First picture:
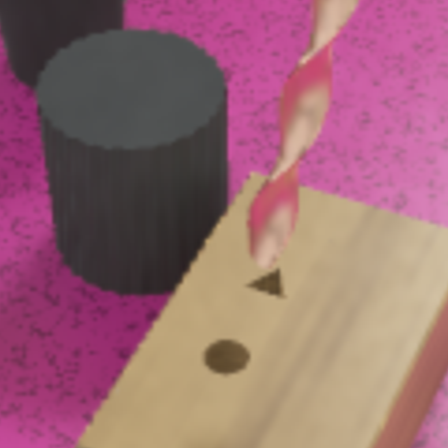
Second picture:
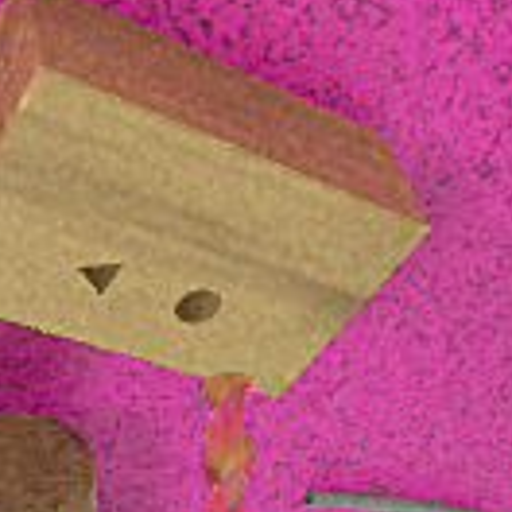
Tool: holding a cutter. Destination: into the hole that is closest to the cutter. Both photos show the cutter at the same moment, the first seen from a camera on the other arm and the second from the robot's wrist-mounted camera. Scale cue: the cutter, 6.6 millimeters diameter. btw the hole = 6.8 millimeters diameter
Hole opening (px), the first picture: [226, 357]
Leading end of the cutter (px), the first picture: [260, 256]
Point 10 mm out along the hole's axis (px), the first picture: [224, 308]
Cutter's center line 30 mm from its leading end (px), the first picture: [319, 48]
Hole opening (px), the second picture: [198, 307]
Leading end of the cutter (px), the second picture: [229, 382]
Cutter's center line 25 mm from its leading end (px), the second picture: [229, 502]
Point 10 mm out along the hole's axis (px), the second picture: [213, 357]
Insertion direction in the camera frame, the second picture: [-0.20, -0.70, 0.69]
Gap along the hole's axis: 19.1 mm
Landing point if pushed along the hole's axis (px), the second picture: [198, 281]
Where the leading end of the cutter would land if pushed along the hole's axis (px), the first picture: [261, 352]
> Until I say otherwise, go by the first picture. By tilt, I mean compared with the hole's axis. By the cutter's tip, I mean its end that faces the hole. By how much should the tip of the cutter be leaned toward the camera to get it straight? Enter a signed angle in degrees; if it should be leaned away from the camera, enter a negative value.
-16°
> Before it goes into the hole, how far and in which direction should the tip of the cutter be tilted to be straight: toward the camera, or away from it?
16° away from the camera
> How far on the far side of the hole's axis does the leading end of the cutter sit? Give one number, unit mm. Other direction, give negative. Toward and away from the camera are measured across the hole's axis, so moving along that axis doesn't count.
0.8
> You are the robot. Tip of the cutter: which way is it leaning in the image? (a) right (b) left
b
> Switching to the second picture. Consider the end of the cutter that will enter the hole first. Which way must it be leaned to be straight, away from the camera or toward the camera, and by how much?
Toward the camera, 19°
